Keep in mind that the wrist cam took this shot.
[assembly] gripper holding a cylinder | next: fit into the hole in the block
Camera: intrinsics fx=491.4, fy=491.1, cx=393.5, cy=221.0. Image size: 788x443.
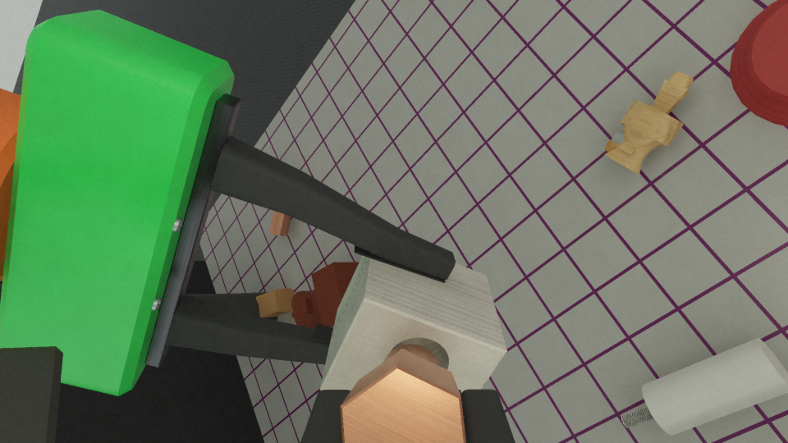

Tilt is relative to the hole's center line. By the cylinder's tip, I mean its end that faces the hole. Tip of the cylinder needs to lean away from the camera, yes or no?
No
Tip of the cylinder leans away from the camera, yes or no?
Yes
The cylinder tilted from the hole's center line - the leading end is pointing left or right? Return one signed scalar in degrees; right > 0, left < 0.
1
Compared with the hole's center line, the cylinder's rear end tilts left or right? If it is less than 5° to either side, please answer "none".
none
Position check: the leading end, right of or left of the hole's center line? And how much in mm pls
Left, 3 mm
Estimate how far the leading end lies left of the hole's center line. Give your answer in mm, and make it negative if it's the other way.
3
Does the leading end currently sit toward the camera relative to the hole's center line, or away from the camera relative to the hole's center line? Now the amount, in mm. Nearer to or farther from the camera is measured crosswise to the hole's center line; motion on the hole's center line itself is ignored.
Away, 1 mm
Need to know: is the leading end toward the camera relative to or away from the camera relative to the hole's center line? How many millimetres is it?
Away, 1 mm
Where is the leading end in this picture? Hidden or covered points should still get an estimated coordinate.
(411, 375)
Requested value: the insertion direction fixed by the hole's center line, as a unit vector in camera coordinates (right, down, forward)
[0.03, -0.43, 0.90]
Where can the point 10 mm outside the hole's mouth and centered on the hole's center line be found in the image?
(419, 383)
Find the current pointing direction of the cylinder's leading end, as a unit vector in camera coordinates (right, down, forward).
[0.05, 0.14, 0.99]
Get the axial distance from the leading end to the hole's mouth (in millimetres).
6 mm
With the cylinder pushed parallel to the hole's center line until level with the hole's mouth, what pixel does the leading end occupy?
(410, 363)
